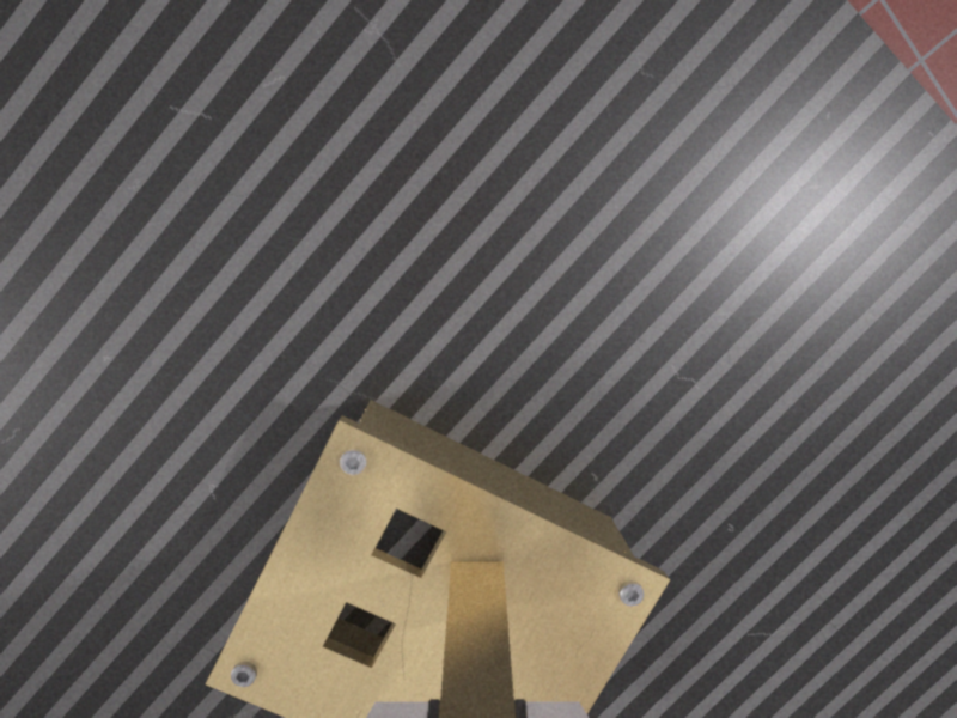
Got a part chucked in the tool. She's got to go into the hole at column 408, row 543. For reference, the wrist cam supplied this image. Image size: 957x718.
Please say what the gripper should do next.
Tilt the part's rear end 3° to the right, pivoting on its tip. Twist it 28° clockwise, as seen from its rear end. Move the part 12.6 mm to the left and 8.2 mm toward the viewer. Then slide it straight in.
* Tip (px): (477, 585)
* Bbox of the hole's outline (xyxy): [370, 507, 447, 578]
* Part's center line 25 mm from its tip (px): (477, 678)
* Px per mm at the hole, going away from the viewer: 5.1
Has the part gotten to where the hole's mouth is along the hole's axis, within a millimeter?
Yes
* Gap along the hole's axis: 0.4 mm
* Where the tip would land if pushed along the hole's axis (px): (477, 584)
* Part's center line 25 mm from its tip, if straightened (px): (485, 676)
